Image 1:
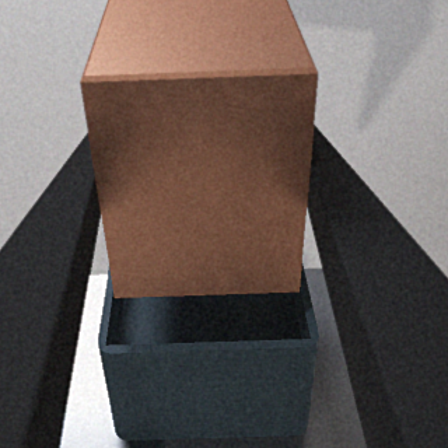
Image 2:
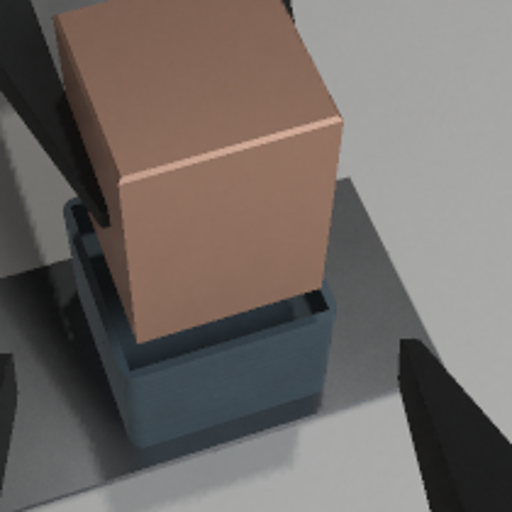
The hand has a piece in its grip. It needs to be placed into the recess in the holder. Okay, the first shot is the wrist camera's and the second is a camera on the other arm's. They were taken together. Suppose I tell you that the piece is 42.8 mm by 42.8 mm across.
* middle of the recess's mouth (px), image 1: (205, 265)
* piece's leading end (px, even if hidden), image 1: (204, 232)
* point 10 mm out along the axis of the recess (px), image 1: (204, 237)
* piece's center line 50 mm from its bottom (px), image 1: (198, 62)
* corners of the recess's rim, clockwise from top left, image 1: (124, 209), (281, 203), (310, 338), (105, 345)
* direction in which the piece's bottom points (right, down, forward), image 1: [0.04, 0.85, 0.52]
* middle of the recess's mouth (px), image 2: (196, 256)
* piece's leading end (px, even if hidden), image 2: (198, 241)
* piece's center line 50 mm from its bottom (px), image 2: (194, 93)
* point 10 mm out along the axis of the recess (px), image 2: (195, 232)
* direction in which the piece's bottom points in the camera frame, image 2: [0.02, 0.48, 0.88]
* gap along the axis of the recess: 10 mm
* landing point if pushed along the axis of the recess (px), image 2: (199, 264)
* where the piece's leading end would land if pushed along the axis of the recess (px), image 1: (205, 258)
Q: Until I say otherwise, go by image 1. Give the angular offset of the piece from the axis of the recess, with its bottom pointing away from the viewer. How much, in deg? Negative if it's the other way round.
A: 0.0
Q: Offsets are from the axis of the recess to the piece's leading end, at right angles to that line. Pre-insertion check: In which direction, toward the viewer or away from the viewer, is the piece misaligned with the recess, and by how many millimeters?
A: Away from the viewer, 2 mm
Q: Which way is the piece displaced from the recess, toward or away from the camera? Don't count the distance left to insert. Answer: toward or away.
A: away
